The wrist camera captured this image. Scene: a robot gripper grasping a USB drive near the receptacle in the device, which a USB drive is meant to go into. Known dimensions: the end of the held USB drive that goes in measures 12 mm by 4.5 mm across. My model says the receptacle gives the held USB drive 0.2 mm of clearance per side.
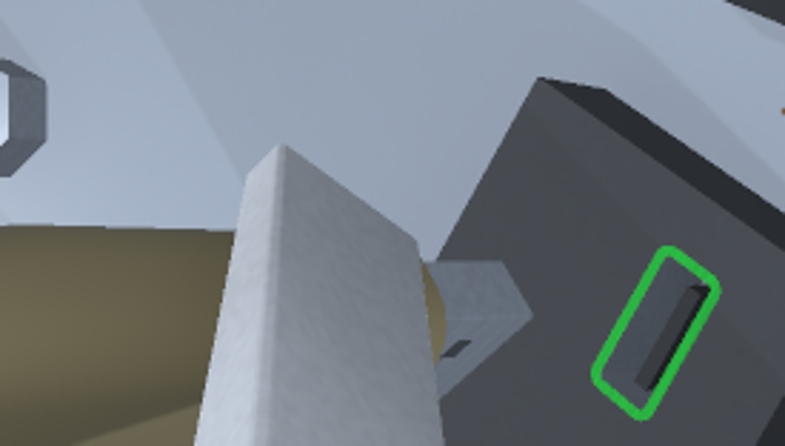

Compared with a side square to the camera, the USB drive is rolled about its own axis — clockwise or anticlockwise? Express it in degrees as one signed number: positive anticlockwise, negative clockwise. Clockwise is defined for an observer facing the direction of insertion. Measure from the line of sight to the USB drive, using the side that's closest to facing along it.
31.4
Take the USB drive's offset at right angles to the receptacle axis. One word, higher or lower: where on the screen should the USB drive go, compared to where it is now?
lower
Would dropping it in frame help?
Yes
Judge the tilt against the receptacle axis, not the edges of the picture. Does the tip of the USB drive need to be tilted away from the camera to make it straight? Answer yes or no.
yes
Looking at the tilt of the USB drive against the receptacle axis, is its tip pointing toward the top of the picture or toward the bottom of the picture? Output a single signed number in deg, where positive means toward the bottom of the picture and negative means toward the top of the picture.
1.3
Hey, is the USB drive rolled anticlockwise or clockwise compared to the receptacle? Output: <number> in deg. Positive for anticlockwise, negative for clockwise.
-19.7
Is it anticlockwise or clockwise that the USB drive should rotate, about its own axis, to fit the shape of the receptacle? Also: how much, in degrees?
anticlockwise, 19.7°
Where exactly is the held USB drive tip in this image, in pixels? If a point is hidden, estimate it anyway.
(460, 339)
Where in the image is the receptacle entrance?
(654, 332)
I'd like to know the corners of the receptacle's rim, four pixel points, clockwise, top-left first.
(667, 253), (712, 287), (642, 412), (598, 375)
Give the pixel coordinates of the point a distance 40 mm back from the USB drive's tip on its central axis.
(16, 367)
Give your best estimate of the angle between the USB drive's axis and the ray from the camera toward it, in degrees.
34.1°
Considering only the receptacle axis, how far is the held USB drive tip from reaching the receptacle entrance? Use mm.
32.4 mm
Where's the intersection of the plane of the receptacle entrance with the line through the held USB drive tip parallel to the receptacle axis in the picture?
(649, 320)
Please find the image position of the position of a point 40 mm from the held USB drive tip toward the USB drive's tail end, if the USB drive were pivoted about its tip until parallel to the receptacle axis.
(52, 381)
